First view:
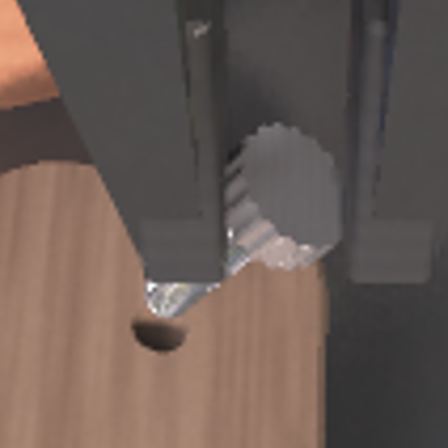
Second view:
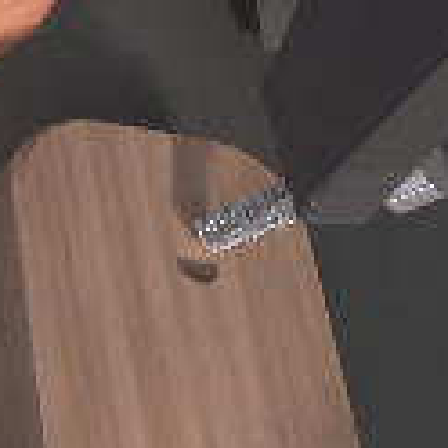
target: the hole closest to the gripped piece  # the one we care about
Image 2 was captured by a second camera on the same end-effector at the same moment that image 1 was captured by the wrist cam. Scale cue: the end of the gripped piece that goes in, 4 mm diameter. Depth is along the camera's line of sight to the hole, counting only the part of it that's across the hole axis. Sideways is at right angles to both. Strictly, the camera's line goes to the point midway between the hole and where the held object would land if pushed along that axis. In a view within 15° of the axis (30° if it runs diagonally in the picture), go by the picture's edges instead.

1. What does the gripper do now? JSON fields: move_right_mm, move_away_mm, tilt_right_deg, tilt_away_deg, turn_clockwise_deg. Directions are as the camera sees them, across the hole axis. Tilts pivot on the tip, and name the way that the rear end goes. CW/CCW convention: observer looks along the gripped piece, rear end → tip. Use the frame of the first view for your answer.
{"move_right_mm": 0.2, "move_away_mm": -1.6, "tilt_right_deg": -24, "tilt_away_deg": 0, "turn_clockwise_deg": 0}
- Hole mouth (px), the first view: (159, 328)
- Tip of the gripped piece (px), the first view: (163, 297)
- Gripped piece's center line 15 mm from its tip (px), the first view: (270, 208)
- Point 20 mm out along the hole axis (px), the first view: (192, 168)
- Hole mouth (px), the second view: (197, 262)
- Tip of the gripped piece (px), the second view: (208, 236)
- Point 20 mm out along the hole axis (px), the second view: (359, 126)
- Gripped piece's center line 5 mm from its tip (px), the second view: (261, 212)
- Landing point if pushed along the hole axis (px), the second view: (194, 247)
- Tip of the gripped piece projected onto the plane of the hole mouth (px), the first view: (160, 310)
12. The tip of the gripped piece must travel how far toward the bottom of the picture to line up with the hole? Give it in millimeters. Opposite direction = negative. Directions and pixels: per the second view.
+1
